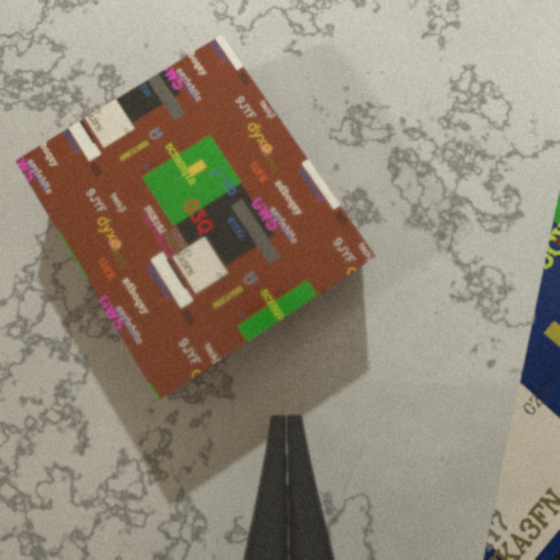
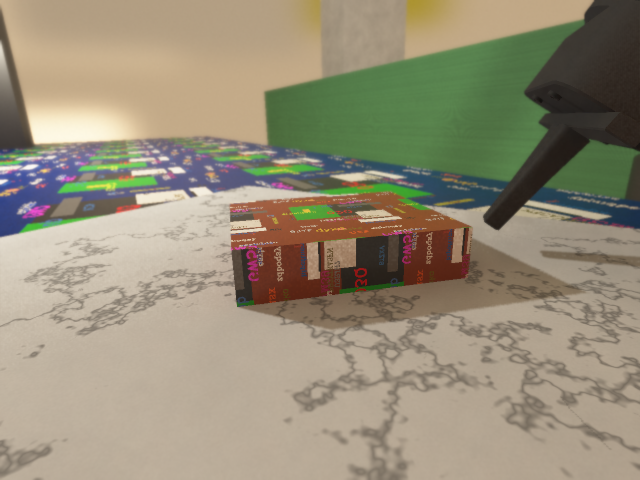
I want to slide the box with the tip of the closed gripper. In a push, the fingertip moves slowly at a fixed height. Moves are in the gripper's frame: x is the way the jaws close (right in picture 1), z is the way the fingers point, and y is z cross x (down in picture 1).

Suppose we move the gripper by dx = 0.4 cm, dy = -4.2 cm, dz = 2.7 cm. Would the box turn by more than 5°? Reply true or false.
true

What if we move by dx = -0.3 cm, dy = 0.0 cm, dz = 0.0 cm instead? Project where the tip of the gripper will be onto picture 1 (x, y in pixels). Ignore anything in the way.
[275, 422]

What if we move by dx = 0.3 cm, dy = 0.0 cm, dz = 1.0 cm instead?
[295, 399]

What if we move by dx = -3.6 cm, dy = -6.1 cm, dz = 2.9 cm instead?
[166, 207]

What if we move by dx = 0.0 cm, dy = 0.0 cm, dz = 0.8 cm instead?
[286, 403]
